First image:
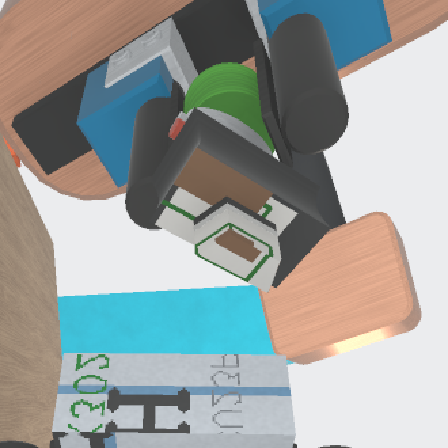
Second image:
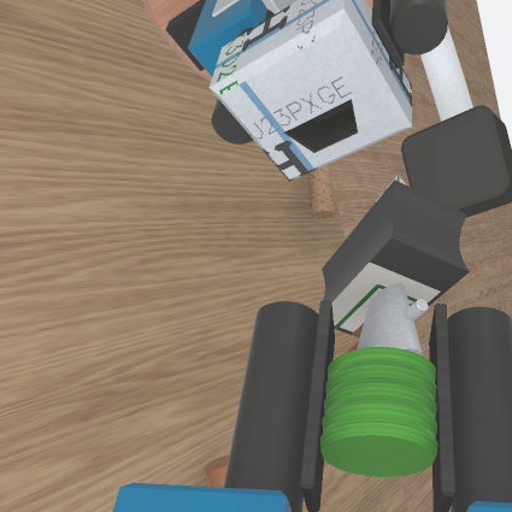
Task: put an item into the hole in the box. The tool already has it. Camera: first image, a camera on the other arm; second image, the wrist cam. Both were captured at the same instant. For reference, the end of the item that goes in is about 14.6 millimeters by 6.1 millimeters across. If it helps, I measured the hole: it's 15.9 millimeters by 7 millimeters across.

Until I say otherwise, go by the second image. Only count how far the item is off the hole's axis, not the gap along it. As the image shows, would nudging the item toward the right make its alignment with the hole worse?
Yes
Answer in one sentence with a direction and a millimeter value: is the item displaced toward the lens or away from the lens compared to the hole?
It is displaced 2.0 mm away from the lens.
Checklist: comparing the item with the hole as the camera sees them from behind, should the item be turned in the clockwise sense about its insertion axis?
Yes
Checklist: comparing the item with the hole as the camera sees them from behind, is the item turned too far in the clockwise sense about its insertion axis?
No
